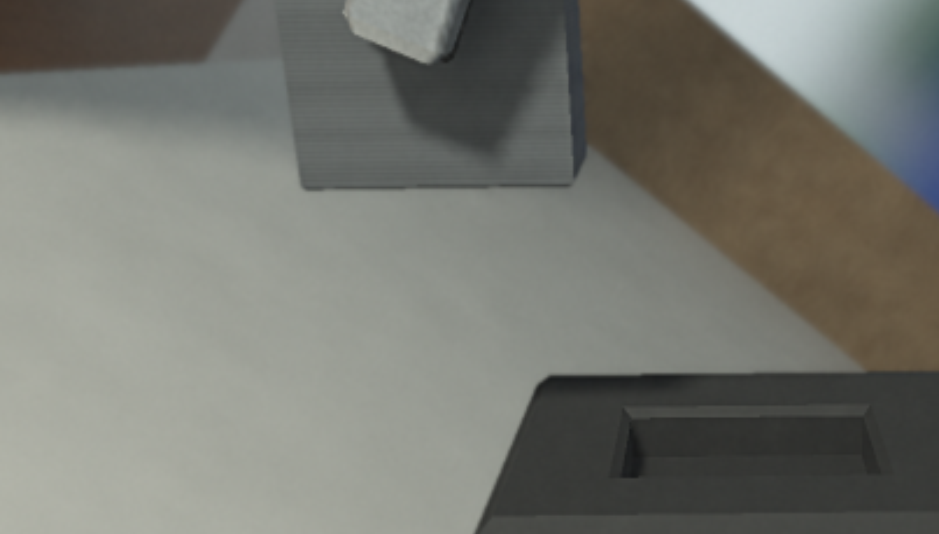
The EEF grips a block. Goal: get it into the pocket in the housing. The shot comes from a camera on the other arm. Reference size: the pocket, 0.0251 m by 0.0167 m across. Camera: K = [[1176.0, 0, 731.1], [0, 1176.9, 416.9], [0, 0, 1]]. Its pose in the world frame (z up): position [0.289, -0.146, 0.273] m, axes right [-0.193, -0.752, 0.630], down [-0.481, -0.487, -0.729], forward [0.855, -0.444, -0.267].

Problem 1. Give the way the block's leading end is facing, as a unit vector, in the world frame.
[-0.13, -0.62, -0.77]
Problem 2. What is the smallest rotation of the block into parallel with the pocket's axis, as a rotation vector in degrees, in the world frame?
[0, 0, 0]
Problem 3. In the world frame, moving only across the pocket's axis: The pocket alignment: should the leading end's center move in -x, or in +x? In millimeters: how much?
-x, 7 mm
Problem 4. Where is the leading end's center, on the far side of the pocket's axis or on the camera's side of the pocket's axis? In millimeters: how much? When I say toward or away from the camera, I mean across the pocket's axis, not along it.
Far side, 5 mm
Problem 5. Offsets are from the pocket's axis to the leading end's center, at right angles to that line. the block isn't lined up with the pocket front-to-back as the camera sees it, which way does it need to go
forward, toward the camera
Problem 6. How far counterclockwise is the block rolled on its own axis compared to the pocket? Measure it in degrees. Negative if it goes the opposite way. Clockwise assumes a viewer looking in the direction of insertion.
2
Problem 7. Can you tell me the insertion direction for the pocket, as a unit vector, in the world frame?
[-0.13, -0.62, -0.77]
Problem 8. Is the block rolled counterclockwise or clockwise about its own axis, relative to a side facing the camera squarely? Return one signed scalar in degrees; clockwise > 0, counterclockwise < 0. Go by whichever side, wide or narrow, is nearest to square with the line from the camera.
11
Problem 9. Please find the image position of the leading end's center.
[454, 174]
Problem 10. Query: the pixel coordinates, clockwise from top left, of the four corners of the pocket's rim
[631, 410], [863, 407], [883, 470], [619, 473]
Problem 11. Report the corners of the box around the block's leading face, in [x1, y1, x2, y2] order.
[300, 159, 587, 191]
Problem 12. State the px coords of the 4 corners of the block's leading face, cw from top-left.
[300, 191], [347, 162], [587, 159], [574, 187]
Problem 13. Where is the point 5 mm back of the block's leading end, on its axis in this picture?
[449, 120]
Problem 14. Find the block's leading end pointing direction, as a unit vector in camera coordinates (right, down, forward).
[0.01, 0.93, 0.37]
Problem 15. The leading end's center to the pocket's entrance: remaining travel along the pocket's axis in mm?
26 mm
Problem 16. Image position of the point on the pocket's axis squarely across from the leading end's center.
[748, 175]
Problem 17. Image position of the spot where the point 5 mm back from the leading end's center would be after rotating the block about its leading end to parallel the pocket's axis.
[449, 120]
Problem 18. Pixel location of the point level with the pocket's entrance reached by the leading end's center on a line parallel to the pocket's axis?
[478, 432]
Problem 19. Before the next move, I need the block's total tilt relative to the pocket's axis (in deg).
0 degrees
